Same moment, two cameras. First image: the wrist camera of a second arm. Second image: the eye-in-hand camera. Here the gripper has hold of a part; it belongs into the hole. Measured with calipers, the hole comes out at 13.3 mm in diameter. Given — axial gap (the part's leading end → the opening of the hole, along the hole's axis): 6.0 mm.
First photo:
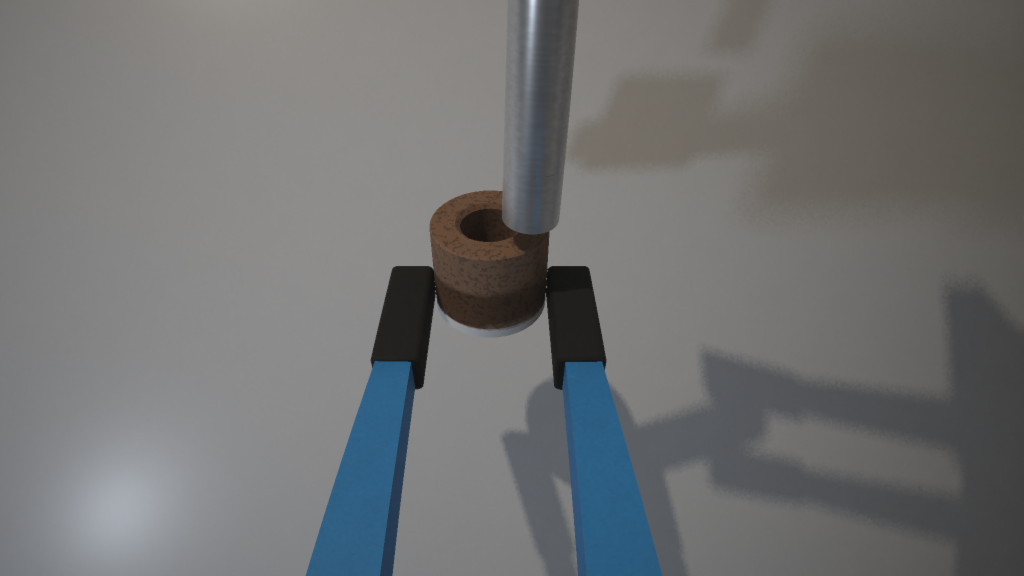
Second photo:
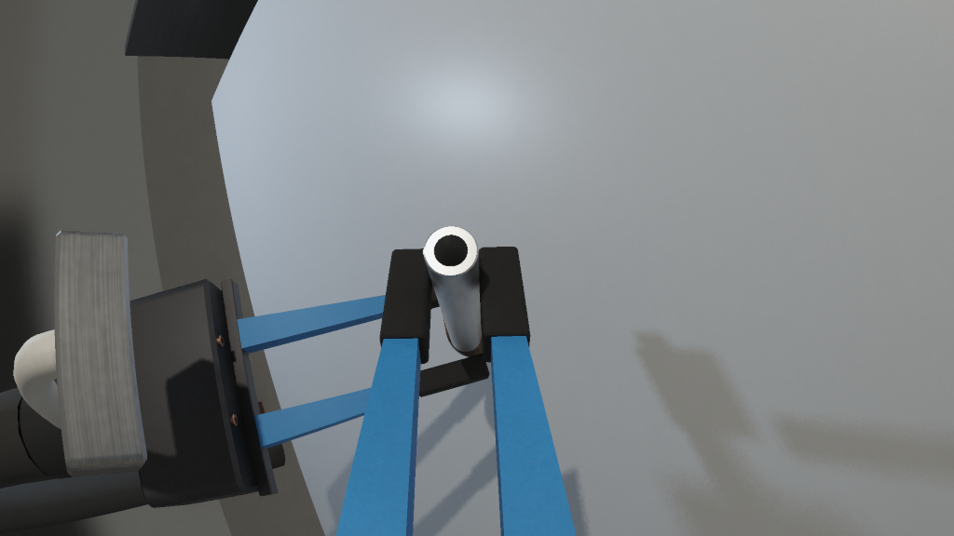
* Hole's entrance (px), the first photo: (489, 221)
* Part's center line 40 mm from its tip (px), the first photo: (541, 30)
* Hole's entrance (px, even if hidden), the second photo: (476, 315)
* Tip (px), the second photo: (465, 336)
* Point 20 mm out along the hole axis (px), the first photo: (488, 141)

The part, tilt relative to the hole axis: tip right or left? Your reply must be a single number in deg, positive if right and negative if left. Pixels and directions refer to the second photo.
1

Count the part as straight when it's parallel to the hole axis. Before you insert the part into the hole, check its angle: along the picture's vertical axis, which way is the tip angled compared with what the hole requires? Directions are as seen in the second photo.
Up
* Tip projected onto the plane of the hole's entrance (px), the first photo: (529, 239)
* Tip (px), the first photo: (530, 216)
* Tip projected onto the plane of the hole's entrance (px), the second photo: (465, 340)
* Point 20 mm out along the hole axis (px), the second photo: (476, 300)

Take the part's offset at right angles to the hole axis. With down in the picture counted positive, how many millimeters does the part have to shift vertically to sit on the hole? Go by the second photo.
-10.4 mm

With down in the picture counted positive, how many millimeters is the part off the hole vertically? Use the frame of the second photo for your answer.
10.4 mm
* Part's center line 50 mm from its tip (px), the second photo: (460, 304)

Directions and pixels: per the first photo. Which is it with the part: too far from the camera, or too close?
Too close to the camera, 6.9 mm.

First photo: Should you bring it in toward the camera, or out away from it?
Out away from it
